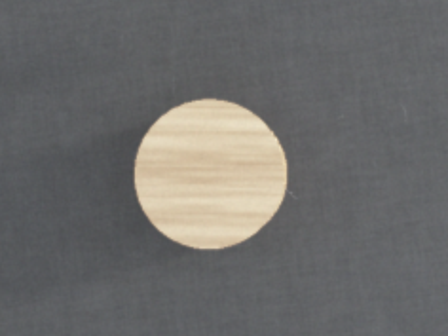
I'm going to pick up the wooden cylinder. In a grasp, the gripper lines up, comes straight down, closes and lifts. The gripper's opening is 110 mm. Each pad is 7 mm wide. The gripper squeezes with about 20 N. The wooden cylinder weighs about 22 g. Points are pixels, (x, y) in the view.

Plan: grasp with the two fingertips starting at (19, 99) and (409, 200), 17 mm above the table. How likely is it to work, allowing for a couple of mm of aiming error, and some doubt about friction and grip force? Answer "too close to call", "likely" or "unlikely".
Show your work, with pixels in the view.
Way in: clear.
The fingers overlap it by 14 mm from their tips.
Width at the pads: 37 mm
Once gripped, the pads press on it about 10° from head-on.
Weight: about 22 g
Center of mass: (215, 174), 6 mm horizontally from the middle of where it's gripped
The pads can hold that.
Answer: likely
